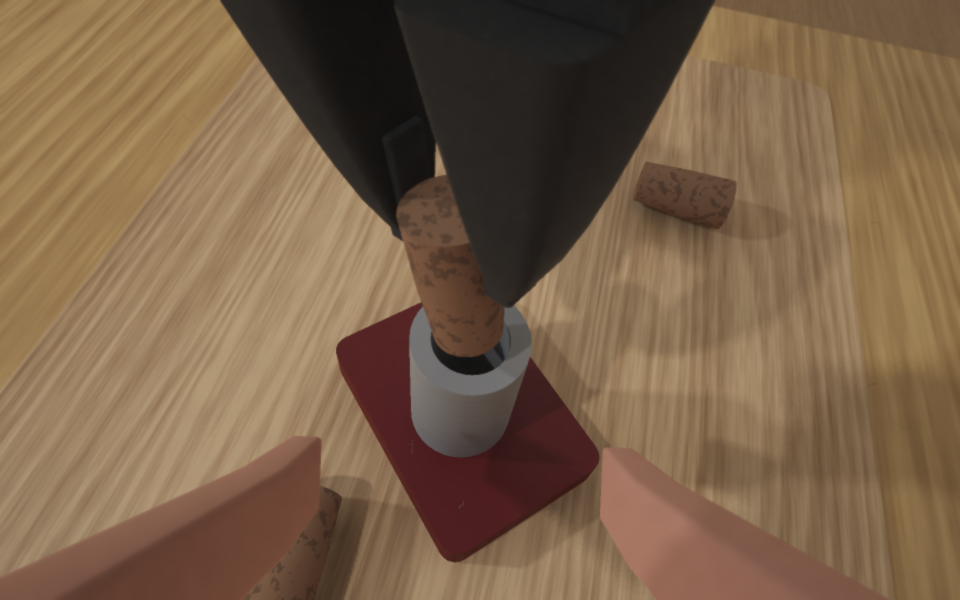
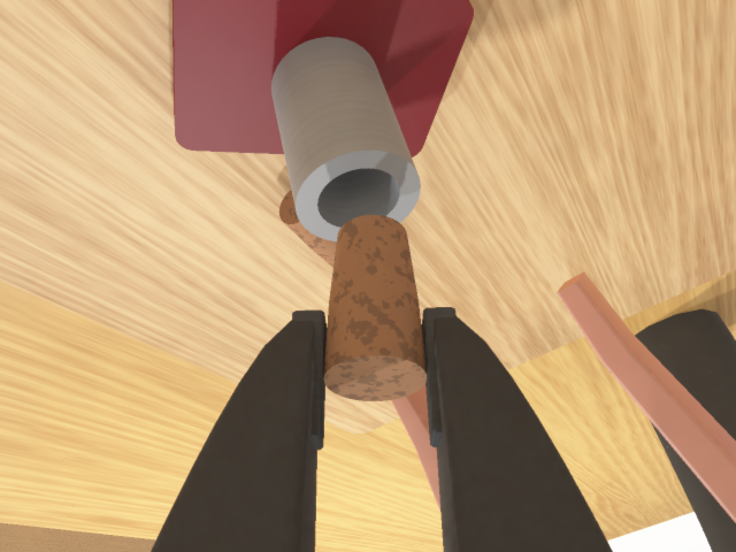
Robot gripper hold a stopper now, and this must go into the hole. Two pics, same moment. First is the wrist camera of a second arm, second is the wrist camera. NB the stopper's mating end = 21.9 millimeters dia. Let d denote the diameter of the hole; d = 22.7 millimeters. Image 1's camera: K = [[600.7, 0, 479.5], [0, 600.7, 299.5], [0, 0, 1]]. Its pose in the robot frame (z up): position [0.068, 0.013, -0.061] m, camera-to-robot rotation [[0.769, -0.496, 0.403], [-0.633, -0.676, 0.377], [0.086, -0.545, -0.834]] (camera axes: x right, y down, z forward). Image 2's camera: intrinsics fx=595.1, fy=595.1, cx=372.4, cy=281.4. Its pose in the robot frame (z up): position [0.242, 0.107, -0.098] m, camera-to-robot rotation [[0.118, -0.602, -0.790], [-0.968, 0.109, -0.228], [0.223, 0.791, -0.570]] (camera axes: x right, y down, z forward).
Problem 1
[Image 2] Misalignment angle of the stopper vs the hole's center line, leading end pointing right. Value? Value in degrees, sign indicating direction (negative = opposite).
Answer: 12
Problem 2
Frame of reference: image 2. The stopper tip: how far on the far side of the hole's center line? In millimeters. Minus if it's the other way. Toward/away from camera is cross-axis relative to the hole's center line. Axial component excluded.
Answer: 3.5
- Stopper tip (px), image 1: (468, 328)
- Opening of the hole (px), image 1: (471, 338)
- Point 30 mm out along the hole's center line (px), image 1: (480, 277)
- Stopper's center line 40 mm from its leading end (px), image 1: (451, 212)
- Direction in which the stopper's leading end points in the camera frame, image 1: [0.07, 0.65, 0.75]
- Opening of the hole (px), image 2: (359, 199)
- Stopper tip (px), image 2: (372, 238)
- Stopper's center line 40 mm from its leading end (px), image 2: (375, 375)
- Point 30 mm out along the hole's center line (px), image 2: (385, 288)
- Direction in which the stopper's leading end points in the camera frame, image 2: [-0.02, -0.82, 0.57]
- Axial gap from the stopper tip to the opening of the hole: 11.1 mm
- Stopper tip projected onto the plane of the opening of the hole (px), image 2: (363, 207)
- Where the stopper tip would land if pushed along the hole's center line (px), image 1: (465, 348)
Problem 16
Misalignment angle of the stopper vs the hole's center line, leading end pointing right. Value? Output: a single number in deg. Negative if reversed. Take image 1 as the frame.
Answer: 10
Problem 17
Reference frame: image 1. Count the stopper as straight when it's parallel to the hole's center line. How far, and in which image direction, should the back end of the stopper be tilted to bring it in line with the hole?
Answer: 10° to the right
